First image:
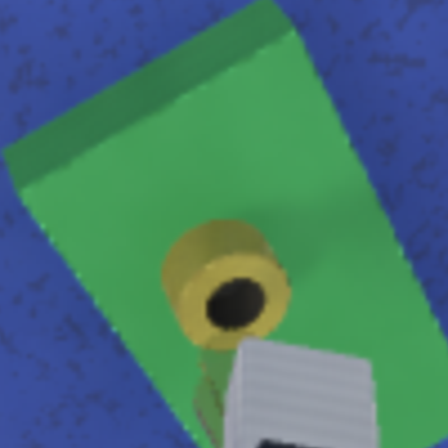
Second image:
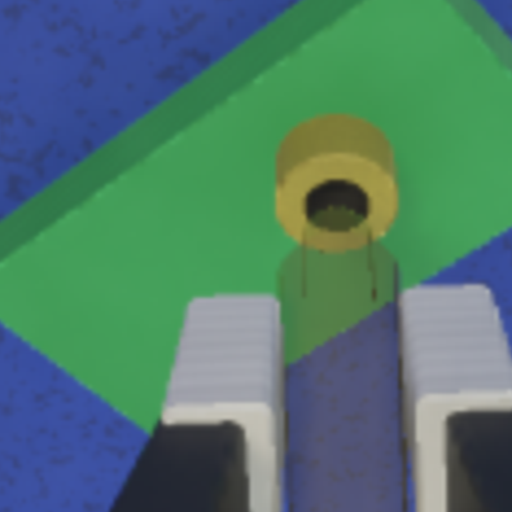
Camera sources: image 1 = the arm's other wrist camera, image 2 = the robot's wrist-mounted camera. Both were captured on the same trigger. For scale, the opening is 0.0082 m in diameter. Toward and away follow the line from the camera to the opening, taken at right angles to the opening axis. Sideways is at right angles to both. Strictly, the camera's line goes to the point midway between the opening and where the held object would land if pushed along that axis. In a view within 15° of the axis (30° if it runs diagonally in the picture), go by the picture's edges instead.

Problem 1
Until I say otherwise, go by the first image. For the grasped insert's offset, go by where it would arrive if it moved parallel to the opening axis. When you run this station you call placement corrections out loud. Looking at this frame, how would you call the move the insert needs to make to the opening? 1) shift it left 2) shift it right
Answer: 2
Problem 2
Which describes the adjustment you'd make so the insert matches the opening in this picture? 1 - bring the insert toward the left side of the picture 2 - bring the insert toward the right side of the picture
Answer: 2
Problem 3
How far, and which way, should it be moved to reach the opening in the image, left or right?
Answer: 3 mm right
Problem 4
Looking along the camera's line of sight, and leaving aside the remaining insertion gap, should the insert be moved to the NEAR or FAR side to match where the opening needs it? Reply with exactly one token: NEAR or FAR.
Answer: FAR
